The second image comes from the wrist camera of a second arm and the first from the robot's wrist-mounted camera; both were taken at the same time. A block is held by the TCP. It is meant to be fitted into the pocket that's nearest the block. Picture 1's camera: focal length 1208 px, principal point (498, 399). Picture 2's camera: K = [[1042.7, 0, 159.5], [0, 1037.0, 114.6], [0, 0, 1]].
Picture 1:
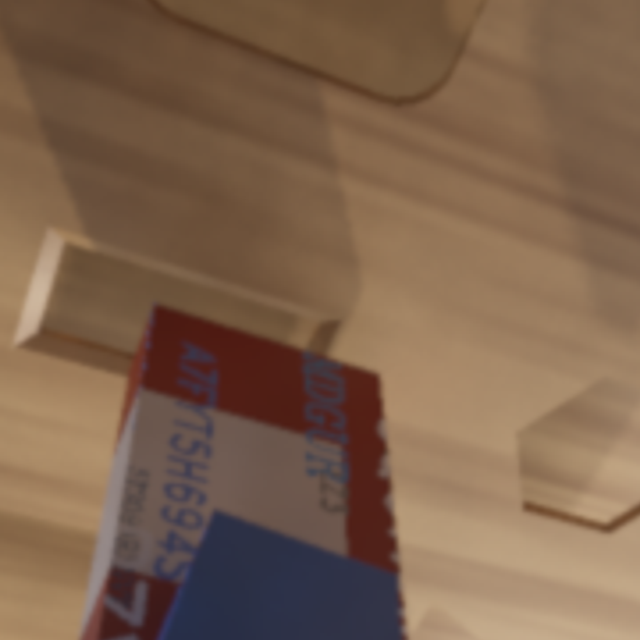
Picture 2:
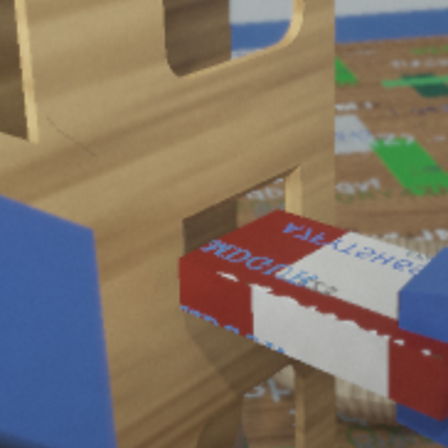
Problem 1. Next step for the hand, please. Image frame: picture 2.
Shift the block 4.3 mm up in the image and 5.8 mm away from the camera. Then push it straight in.
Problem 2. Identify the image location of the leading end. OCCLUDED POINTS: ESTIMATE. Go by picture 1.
(257, 368)
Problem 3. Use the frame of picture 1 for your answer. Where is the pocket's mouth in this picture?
(179, 332)
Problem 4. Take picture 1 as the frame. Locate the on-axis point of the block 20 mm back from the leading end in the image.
(251, 514)
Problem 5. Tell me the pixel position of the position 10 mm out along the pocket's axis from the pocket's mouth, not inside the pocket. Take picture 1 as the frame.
(171, 396)
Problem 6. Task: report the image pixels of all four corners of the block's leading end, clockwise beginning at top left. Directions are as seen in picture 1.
(159, 306), (371, 372), (345, 424), (138, 363)
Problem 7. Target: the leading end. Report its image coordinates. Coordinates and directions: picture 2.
(228, 255)
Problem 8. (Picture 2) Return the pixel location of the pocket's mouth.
(246, 230)
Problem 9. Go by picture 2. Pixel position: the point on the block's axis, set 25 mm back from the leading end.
(379, 311)
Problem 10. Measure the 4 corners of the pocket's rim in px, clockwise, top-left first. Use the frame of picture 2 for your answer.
(190, 226), (294, 175), (295, 234), (193, 290)
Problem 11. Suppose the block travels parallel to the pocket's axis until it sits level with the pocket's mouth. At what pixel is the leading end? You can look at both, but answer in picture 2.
(213, 250)
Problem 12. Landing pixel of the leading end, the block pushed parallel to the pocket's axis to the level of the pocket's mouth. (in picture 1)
(257, 351)
